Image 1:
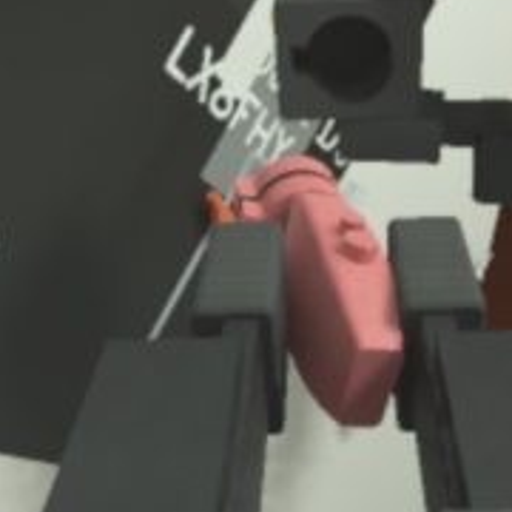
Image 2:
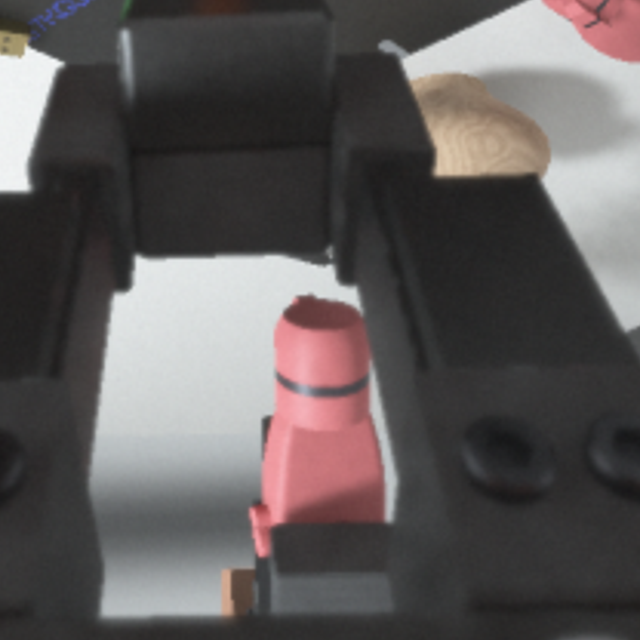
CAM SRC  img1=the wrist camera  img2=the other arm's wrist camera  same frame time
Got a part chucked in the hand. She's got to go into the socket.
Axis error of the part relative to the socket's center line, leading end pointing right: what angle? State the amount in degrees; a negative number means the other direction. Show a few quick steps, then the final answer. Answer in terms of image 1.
Leading end at x=289, y=190
50 mm back along its center line: x=357, y=358
If it were straight, that would be at x=275, y=366
The difference has a component of 81.9 px right
At about 7.89 px/mm, that's 81.9 / 7.89 = 10.4 mm
Its tail end leans asin(10.4 / 50) = 12° that way, so its leading end points left
Answer: -12
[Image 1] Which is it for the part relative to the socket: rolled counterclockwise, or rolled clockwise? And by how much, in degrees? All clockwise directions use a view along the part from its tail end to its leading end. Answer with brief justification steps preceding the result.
Across its leading end, its midline runs from x=249, y=185 to x=329, y=194
Matched to the socket, that would run from x=248, y=195 to x=330, y=185
So it's rolled about 15° clockwise
Answer: clockwise, 15°
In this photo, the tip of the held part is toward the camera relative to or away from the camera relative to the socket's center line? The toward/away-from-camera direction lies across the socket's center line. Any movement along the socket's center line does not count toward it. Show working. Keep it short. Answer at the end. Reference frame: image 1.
Image 1: leading end at x=289, y=190, socket at x=349, y=61
Image 2: leading end at x=321, y=314, socket at x=231, y=202
Let g be the gap along the axis, d the offset away from image 1's camera, and s the offset to the right in image 1
s ≈ -11.1 mm
In image 1 it looks 21.1 mm out along the axis: 0.3 g + 0.95 d + 0.11 s = 21.1
In image 2 it looks 19.1 mm out along the axis: 0.88 g - 0.02 d + 0.48 s = 19.1
Solving: g = 28.1 mm, d = 14.6 mm
Answer: away
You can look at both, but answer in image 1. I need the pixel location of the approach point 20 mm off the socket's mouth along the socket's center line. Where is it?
x=352, y=95
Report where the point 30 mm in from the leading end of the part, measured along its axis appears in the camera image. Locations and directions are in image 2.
x=323, y=475
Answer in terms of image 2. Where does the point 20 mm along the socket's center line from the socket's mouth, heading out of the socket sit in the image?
x=235, y=318
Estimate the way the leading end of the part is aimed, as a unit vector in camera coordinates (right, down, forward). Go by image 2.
[-0.04, -0.98, -0.21]
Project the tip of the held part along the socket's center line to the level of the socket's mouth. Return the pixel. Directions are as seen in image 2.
x=323, y=162
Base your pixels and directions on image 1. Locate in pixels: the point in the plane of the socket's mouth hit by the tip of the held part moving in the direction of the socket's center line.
x=294, y=131
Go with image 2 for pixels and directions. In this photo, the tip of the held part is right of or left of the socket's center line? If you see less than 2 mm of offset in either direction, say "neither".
right
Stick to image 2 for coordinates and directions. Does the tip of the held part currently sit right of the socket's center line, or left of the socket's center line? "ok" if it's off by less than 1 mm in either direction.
right
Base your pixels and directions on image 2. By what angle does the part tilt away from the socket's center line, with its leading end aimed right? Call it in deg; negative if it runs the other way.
-1
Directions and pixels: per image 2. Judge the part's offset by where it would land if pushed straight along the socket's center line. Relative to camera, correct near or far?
Near
